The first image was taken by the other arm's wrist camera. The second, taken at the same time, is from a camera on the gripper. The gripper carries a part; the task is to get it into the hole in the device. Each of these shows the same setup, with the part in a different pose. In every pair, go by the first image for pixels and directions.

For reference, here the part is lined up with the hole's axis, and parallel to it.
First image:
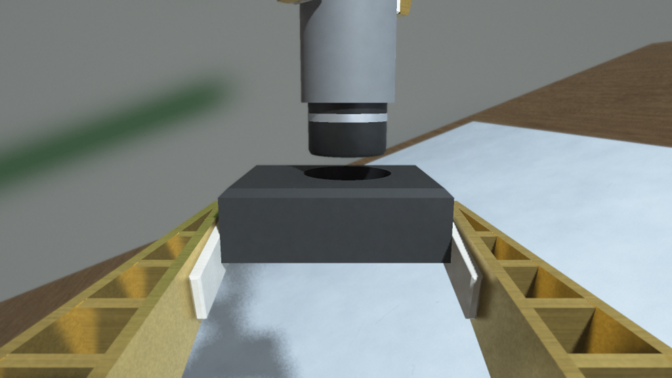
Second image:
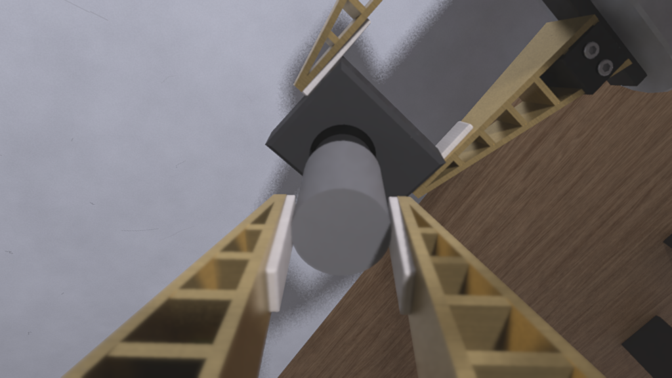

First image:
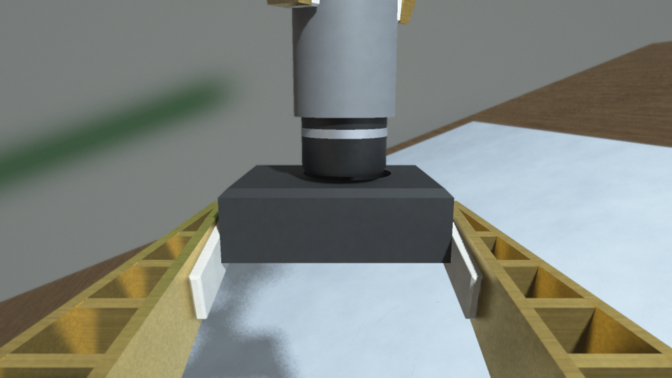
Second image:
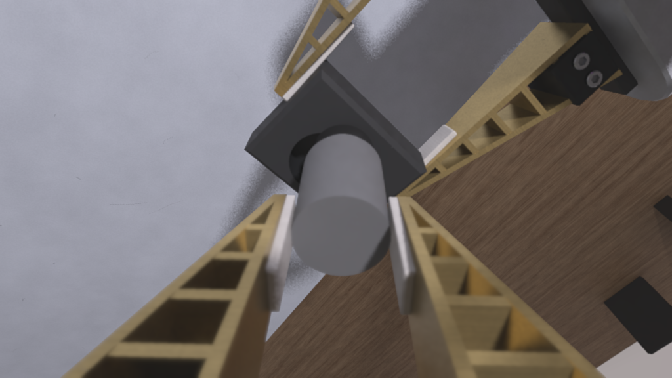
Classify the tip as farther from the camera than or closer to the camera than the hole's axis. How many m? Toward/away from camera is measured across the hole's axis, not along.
0.0086 m closer

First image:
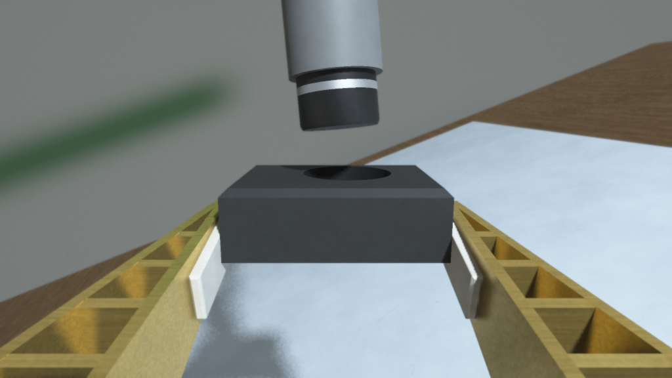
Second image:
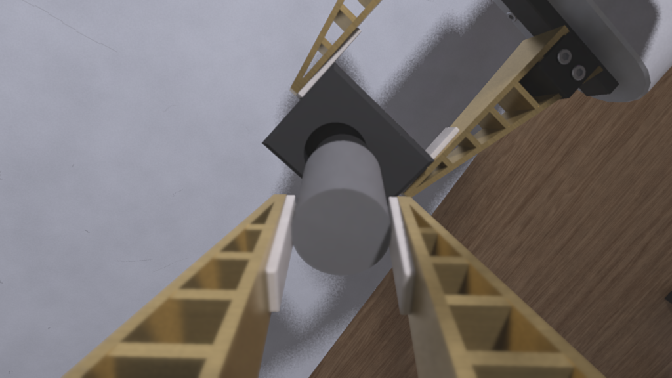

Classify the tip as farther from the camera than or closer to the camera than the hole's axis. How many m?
0.0015 m closer

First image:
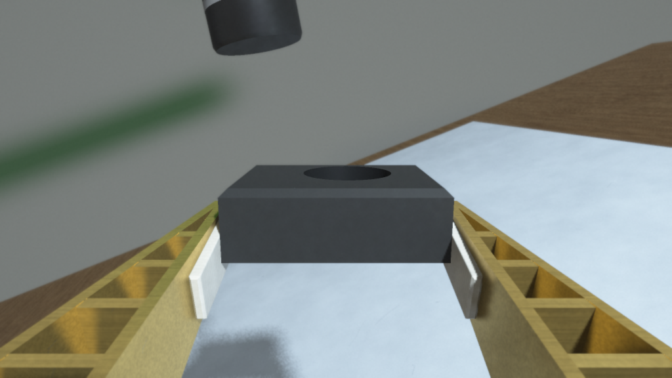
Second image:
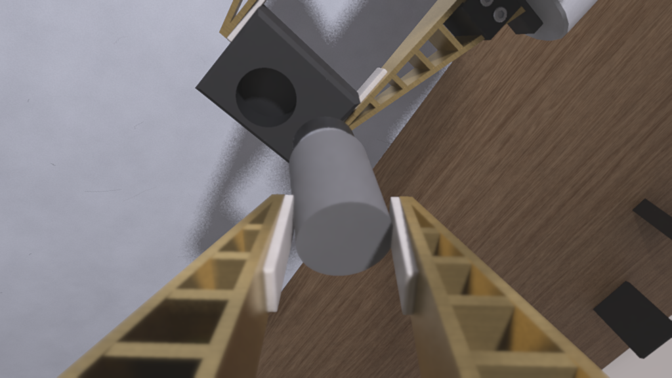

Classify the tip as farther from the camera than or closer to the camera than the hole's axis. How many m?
0.0087 m closer

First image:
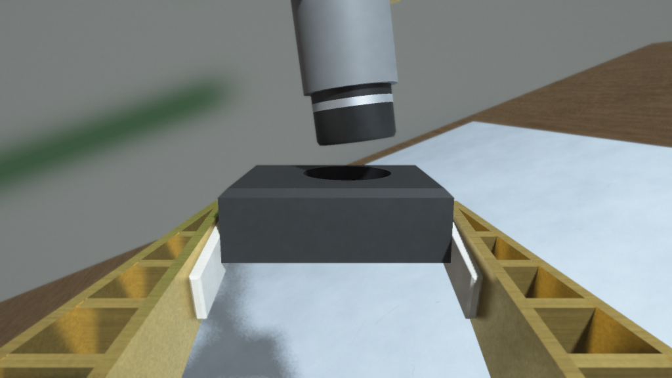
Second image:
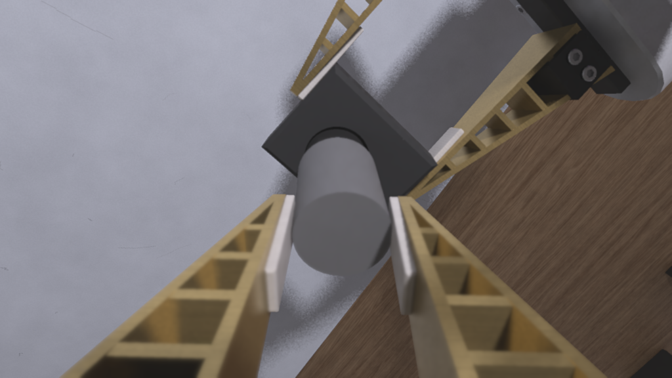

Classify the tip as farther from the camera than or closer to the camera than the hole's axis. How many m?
0.0019 m closer

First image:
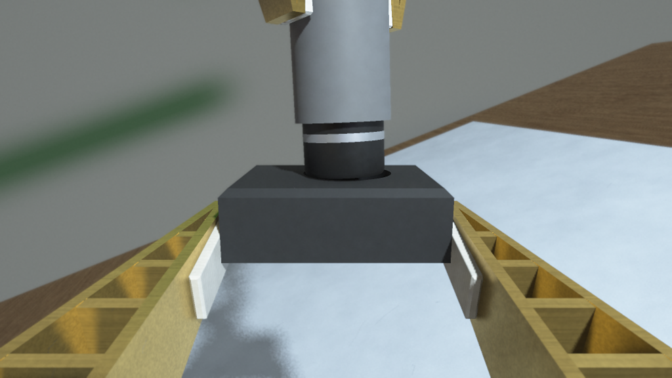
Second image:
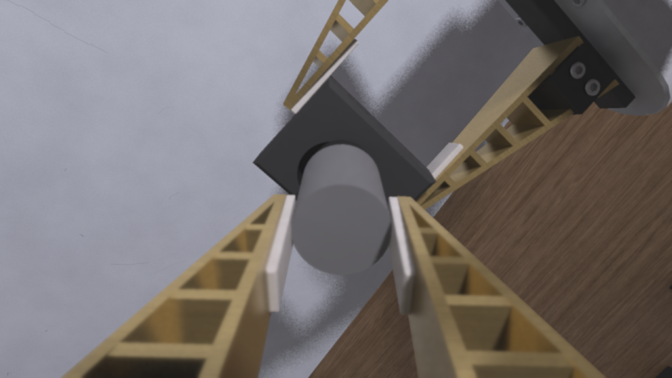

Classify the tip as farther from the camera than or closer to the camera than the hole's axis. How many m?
0.0042 m closer
